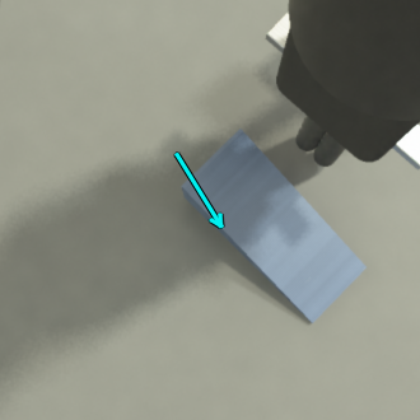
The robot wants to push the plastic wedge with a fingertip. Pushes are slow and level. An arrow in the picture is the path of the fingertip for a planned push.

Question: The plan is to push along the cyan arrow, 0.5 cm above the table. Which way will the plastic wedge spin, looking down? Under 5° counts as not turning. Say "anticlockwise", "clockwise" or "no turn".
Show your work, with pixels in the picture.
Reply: The push goes from (176, 154) to (221, 226).
In the picture, it goes mostly down.
The center of mass is at (258, 212).
The push's line passes left of the center of mass.
Pushing down, left of the center of mass, turns it counterclockwise.
Answer: anticlockwise
